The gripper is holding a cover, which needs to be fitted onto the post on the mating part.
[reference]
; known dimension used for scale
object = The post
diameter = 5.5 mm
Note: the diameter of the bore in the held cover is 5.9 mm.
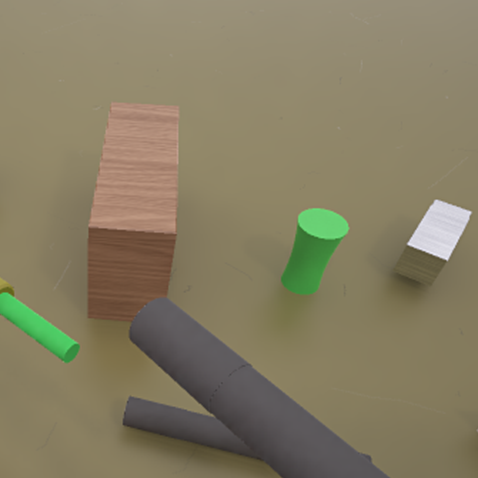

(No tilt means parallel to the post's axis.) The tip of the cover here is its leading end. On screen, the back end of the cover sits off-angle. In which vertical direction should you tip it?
Up

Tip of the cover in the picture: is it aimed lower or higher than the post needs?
higher

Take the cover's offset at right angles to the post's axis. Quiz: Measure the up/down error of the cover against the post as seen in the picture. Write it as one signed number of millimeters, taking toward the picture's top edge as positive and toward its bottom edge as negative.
+16.4 mm

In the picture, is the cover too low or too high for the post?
It's too high in the picture.

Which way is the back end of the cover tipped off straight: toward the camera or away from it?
The back end is tipped toward the camera.

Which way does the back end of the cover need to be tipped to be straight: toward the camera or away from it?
The back end needs to be tipped away from the camera.
